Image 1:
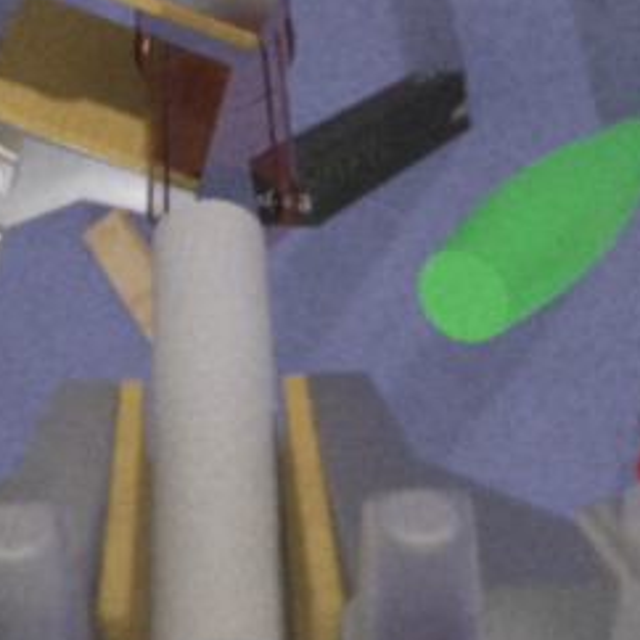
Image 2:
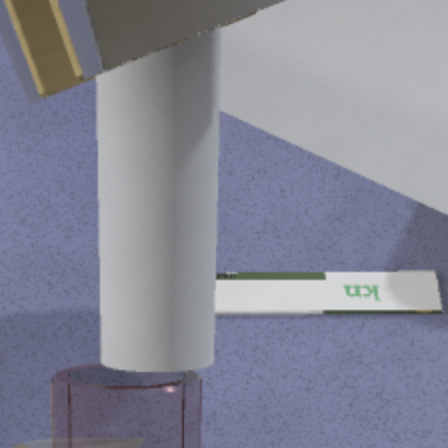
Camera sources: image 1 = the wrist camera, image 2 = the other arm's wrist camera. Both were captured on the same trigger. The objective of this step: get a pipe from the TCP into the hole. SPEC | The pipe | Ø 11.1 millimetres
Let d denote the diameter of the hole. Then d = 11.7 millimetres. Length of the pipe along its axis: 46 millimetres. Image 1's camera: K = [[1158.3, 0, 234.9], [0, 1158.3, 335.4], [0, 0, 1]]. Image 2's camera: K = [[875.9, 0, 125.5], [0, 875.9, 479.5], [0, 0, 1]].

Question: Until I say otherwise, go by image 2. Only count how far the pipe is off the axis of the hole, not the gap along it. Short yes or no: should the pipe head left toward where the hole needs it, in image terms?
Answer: Yes
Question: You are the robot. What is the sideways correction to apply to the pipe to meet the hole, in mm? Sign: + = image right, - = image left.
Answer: -3 mm
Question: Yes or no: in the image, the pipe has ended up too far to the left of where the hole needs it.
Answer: No
